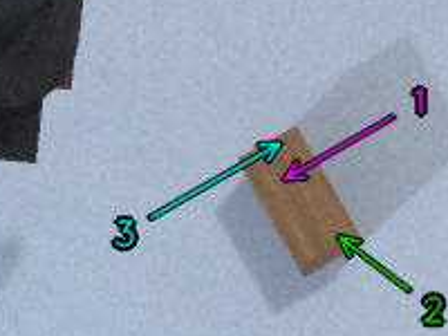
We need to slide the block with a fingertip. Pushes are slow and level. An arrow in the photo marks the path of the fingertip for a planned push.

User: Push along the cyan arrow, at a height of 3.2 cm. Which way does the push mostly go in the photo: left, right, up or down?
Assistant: right

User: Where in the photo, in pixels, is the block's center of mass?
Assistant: (300, 203)

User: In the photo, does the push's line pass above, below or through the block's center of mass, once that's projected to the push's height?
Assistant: Above it

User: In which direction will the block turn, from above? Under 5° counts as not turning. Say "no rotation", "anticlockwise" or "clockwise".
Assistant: clockwise
